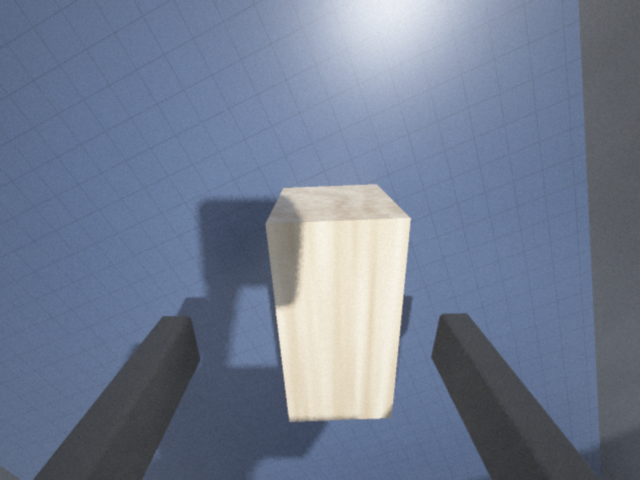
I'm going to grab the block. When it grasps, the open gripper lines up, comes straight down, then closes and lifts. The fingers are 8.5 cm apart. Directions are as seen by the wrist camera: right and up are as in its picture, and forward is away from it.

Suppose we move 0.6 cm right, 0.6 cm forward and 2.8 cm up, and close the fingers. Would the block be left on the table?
No

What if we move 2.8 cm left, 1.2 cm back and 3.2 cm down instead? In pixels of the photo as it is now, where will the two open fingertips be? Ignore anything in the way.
[90, 452] and [360, 447]

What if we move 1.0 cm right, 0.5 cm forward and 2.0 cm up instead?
[229, 278] and [454, 276]
